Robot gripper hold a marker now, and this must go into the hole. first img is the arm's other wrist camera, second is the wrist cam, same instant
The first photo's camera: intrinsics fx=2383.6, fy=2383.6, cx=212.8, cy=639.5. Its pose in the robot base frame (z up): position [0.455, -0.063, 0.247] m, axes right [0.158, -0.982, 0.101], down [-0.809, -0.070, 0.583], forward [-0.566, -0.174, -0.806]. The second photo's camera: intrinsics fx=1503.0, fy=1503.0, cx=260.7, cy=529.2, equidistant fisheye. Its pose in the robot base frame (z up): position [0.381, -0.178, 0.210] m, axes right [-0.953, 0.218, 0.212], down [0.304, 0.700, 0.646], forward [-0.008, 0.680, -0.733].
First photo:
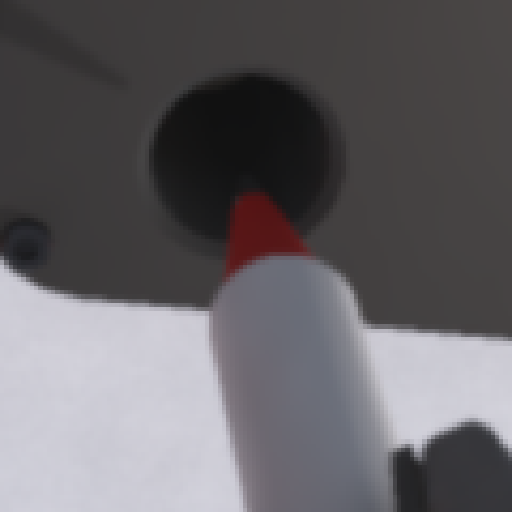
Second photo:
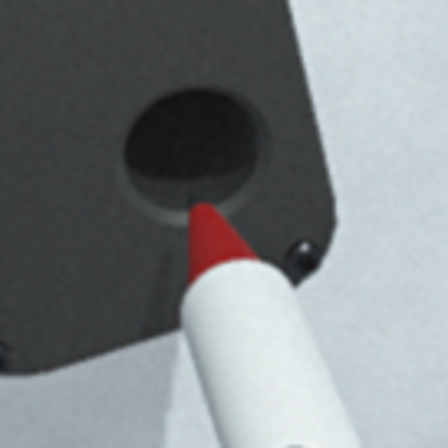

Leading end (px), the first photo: [245, 179]
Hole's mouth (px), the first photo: [241, 165]
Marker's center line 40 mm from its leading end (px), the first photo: [311, 431]
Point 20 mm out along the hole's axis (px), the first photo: [270, 274]
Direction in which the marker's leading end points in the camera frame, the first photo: [-0.10, -0.58, 0.80]
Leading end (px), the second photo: [192, 190]
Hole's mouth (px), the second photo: [193, 156]
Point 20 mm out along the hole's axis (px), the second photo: [229, 245]
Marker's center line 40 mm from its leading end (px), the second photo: [274, 406]
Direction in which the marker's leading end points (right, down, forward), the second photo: [-0.21, -0.65, 0.73]
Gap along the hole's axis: 6 mm
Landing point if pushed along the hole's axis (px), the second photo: [182, 165]
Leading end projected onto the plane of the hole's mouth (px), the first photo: [237, 148]
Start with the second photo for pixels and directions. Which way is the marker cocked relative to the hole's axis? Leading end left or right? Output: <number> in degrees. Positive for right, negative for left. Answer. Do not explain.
0
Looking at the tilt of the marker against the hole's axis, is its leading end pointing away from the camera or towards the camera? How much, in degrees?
0°
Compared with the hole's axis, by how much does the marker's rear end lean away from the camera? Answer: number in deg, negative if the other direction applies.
0
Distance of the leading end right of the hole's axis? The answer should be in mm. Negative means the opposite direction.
-2
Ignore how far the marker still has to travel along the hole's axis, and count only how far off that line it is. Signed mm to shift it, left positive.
-2 mm
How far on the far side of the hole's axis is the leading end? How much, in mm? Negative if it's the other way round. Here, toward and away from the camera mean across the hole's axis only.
+1
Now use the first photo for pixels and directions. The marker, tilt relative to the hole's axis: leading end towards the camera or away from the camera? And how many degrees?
0°
